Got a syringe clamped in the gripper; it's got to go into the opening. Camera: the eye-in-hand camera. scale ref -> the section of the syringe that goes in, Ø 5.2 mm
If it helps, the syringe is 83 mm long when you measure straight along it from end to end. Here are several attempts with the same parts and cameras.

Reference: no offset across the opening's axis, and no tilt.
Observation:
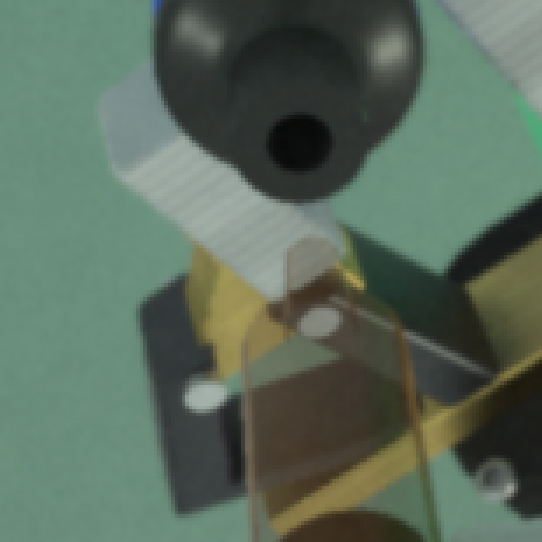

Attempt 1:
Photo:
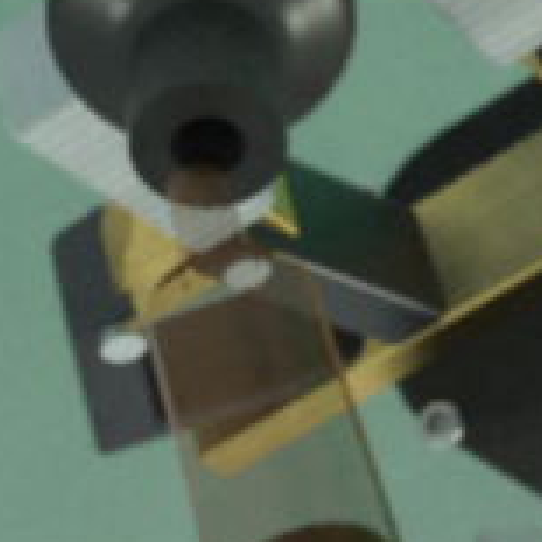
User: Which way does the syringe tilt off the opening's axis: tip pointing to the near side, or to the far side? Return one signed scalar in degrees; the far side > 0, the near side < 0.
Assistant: -3
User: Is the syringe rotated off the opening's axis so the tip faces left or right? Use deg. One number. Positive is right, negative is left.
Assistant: -10
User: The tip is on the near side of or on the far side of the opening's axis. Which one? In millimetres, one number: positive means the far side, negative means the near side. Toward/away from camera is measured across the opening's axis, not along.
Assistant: 1.3

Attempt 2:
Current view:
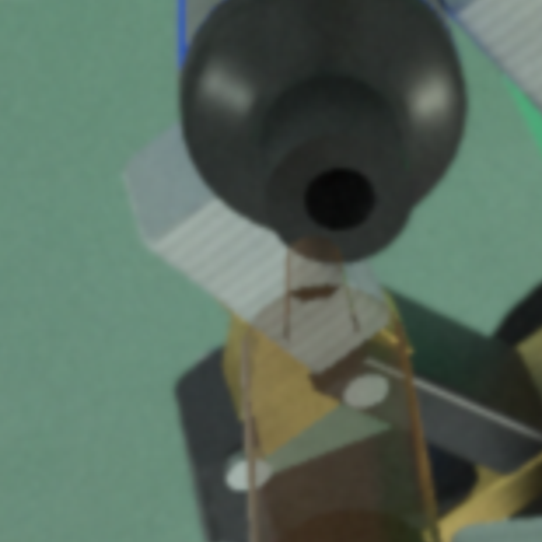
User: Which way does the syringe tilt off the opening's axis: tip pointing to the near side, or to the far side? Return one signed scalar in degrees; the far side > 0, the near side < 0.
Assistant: -2
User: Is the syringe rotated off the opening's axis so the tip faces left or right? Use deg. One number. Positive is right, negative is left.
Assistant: 1
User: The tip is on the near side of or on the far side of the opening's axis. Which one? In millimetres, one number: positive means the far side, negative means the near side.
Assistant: 1.5

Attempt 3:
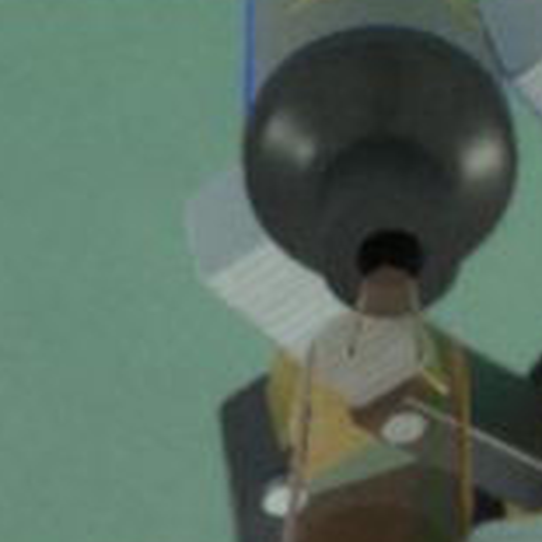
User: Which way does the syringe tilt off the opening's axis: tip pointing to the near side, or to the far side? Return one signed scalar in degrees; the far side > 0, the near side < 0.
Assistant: 3
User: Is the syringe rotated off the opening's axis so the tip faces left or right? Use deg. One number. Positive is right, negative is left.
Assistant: 4
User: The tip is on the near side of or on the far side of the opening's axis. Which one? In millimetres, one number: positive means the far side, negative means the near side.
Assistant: -2.4

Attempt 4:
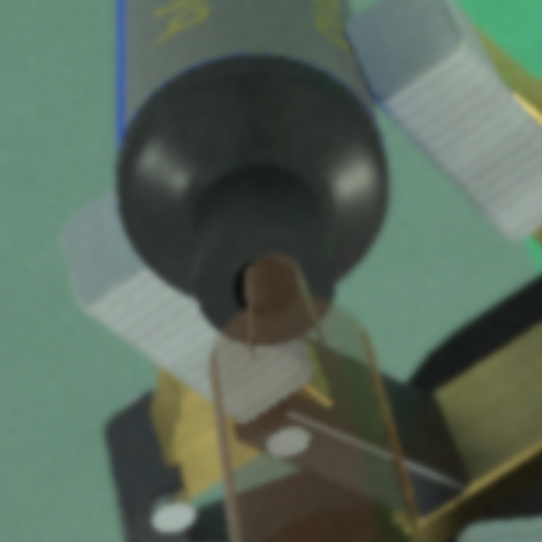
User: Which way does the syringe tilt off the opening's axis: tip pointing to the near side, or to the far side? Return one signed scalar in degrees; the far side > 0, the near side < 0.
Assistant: 1
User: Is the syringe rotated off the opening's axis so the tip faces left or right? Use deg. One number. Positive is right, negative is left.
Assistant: -2
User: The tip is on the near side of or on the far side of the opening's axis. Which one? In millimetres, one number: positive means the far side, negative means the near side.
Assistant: -7.5
